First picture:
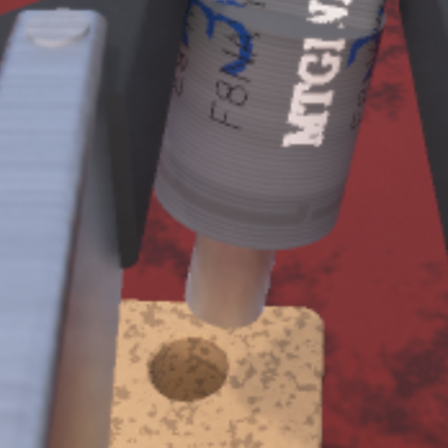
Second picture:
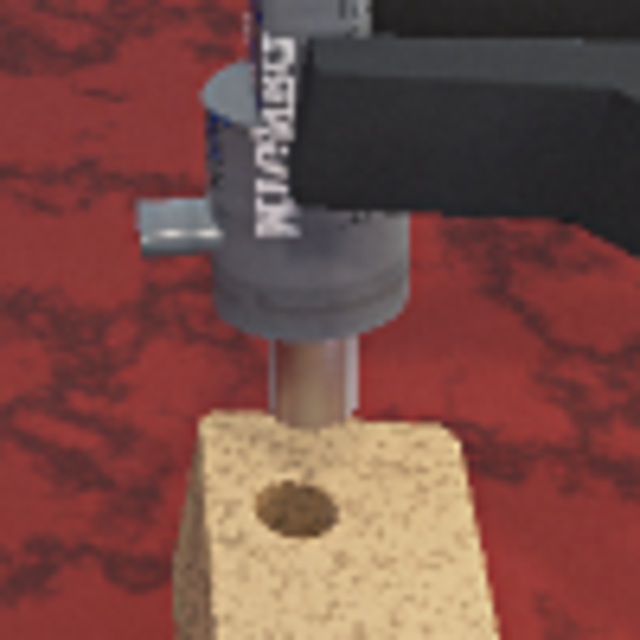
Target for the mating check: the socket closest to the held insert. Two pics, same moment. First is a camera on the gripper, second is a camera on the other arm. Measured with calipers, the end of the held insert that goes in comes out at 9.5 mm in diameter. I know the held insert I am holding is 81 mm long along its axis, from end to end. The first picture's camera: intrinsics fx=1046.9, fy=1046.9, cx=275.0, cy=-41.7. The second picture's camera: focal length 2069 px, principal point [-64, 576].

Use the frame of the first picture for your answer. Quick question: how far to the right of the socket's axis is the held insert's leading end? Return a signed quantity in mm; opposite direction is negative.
4.5

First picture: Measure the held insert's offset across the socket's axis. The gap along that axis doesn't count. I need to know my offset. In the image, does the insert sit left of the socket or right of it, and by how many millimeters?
Right of it, 4.5 mm

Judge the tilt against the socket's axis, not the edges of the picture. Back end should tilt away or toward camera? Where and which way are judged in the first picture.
toward

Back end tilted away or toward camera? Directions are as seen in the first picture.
away

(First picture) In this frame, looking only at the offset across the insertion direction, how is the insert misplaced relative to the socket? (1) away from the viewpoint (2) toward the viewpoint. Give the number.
2

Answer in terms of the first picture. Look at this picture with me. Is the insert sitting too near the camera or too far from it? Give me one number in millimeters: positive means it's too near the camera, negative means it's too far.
+1.0 mm

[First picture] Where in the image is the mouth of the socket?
[189, 366]

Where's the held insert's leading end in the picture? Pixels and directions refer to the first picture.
[223, 303]

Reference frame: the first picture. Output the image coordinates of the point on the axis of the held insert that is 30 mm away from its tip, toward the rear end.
[271, 75]

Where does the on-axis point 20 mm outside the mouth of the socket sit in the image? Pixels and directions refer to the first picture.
[181, 243]

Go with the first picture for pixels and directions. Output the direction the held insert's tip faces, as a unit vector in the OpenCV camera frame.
[-0.19, 0.93, 0.30]

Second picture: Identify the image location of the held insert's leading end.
[311, 410]

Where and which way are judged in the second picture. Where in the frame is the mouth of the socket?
[295, 507]

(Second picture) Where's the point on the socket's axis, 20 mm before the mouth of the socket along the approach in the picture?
[327, 378]

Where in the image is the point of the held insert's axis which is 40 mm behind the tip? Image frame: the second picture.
[306, 79]

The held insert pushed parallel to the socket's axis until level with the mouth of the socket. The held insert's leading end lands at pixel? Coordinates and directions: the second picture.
[294, 480]

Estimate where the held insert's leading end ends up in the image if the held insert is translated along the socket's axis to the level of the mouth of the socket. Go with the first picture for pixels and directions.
[226, 369]

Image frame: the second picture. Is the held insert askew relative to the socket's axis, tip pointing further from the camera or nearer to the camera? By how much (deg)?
nearer, 8 deg

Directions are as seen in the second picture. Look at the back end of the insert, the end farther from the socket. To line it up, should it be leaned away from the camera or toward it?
Toward it
